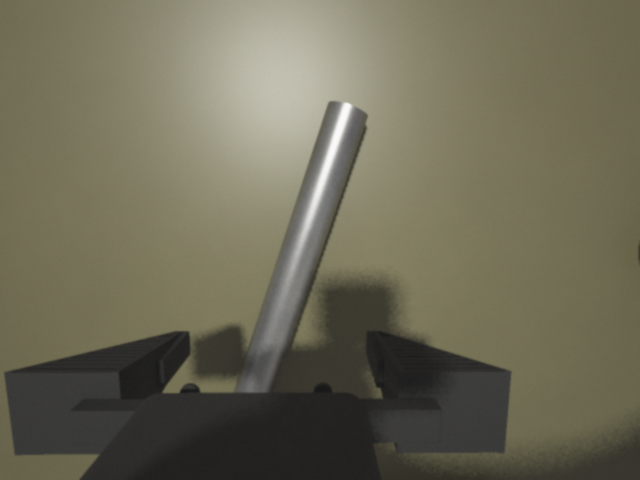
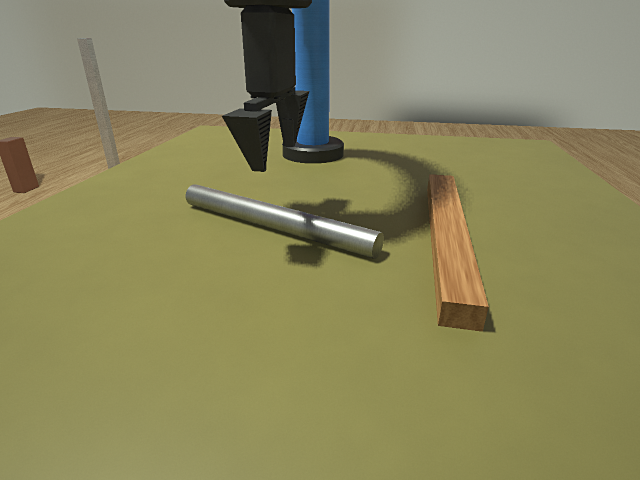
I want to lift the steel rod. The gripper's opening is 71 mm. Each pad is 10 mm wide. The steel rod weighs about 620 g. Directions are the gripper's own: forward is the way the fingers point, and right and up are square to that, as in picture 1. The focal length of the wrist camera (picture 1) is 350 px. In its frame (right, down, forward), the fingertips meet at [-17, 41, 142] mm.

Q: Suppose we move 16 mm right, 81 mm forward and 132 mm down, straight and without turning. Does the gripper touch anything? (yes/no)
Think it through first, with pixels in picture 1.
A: Path of the gripper's tip: [278, 342] to [316, 474]
Height above the table: 67 mm to -14 mm
After 87 mm, a finger hits the steel rod at [237, 439].
Answer: yes

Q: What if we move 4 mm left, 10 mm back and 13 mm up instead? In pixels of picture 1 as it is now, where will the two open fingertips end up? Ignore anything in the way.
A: [168, 319] and [359, 319]

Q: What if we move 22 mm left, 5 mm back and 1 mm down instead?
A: [130, 349] and [312, 348]

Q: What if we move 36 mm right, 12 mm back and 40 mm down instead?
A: [278, 453] and [461, 452]

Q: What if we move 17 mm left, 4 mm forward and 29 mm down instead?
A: [157, 402] and [324, 402]

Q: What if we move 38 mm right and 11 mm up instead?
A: [284, 317] and [460, 317]

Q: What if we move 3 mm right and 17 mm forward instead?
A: [210, 326] and [367, 326]

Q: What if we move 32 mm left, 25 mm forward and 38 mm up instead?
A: [135, 239] and [289, 240]
